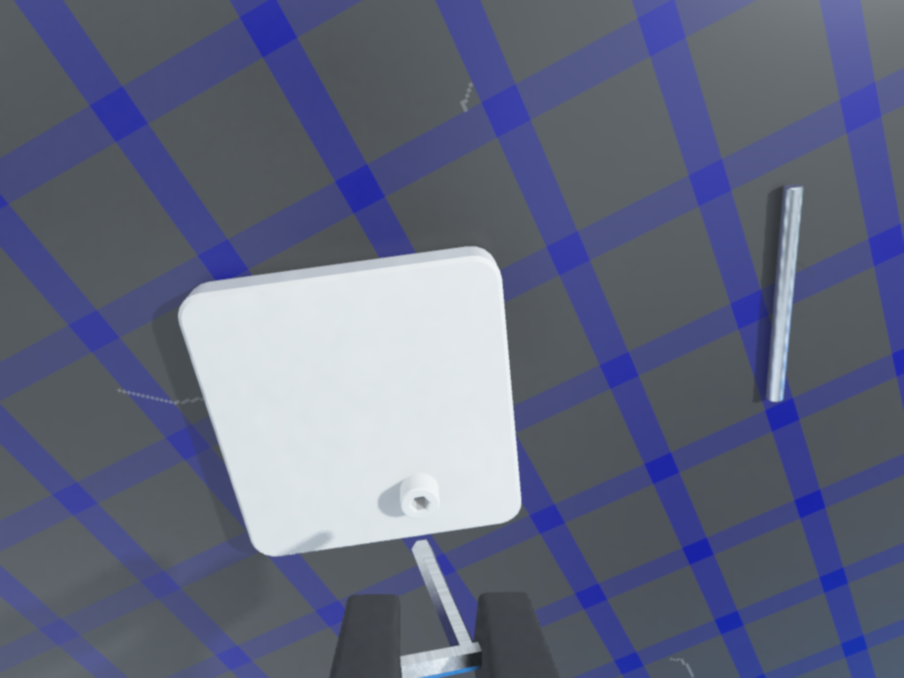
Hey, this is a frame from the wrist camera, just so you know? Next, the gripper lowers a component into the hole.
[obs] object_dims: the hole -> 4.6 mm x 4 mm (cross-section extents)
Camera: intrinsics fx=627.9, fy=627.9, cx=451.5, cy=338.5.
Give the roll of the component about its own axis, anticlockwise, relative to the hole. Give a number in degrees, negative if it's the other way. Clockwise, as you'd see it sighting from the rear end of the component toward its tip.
-10
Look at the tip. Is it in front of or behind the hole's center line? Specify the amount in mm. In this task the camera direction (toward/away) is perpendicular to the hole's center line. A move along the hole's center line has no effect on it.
in front, 2.2 mm
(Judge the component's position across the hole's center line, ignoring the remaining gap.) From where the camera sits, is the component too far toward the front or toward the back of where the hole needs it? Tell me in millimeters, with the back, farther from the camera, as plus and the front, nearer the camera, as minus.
-2.2 mm
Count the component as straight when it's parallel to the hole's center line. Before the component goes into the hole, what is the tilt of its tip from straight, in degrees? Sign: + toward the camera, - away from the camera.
-9°
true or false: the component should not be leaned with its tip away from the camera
true
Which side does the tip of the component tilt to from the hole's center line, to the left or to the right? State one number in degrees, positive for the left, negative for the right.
12
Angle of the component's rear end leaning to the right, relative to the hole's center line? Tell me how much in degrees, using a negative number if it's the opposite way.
12
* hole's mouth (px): (420, 504)
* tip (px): (421, 547)
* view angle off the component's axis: 36°
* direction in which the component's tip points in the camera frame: [-0.28, -0.25, 0.93]
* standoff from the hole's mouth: 16.8 mm
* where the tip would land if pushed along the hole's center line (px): (418, 497)
